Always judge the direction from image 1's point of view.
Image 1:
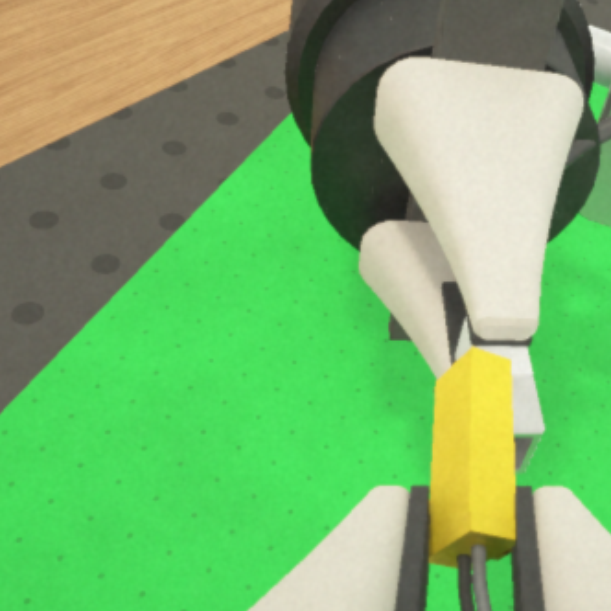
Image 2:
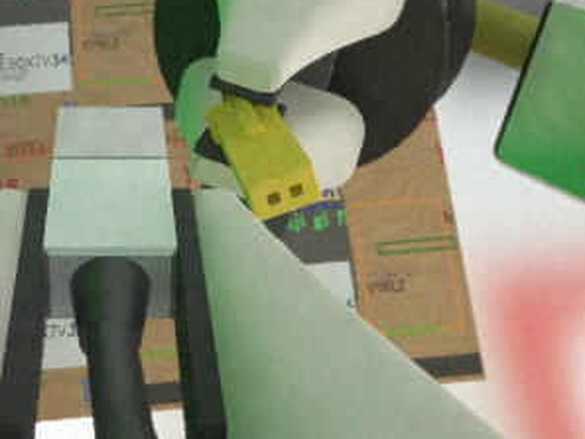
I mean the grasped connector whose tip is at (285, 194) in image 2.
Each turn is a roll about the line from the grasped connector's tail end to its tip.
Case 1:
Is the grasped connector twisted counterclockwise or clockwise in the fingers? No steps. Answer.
Clockwise
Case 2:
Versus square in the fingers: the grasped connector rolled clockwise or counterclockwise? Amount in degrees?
29.5 degrees clockwise
